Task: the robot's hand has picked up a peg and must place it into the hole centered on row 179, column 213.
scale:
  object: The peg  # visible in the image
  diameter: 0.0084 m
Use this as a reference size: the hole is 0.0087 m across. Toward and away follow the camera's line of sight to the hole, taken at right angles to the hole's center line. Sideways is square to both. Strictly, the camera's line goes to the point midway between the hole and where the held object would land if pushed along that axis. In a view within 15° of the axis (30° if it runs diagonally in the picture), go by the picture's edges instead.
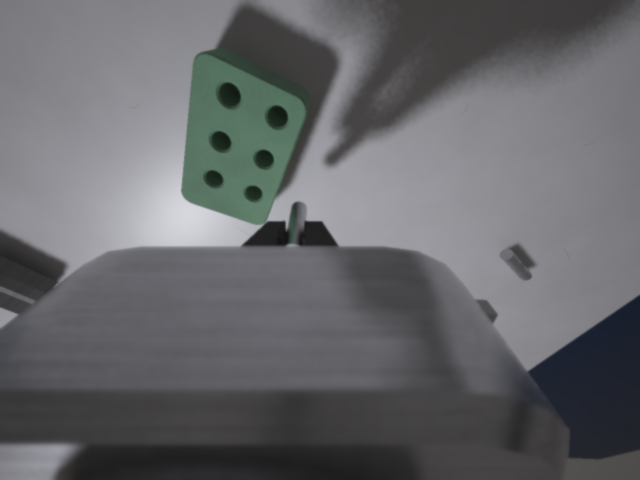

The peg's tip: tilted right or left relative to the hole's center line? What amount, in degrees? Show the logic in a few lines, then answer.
Tip at [299, 208]
20 mm back along its center line: [295, 232]
If it were straight, that would be at [295, 232]
The difference has a component of 0.0 px right
At about 2.14 px/mm, that's 0.0 / 2.14 = 0.0 mm
Its rear end leans asin(0.0 / 20) = 0° that way
Answer: 0°
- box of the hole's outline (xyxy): [204, 170, 222, 186]
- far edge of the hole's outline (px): [212, 186]
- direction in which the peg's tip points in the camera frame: [0.02, -0.64, 0.77]
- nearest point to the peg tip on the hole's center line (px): [211, 182]
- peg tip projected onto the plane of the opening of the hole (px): [299, 205]
